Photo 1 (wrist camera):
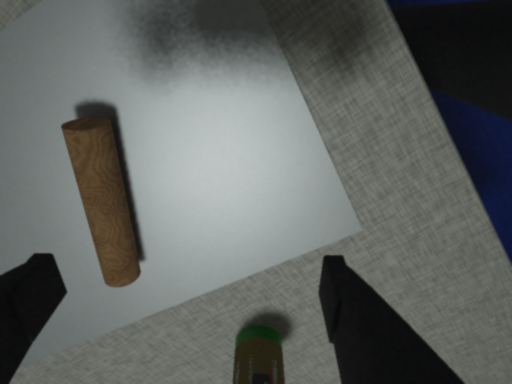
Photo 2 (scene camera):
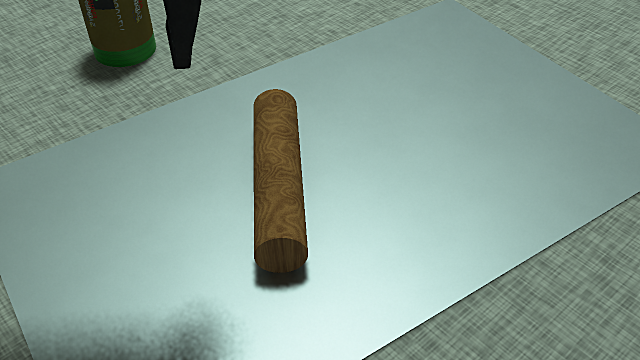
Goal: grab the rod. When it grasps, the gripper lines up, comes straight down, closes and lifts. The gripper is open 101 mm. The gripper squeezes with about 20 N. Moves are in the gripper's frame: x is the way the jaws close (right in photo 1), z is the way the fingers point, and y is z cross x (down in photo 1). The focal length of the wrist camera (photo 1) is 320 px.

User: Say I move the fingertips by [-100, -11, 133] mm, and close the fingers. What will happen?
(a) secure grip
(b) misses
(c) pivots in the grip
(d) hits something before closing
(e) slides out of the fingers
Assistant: a
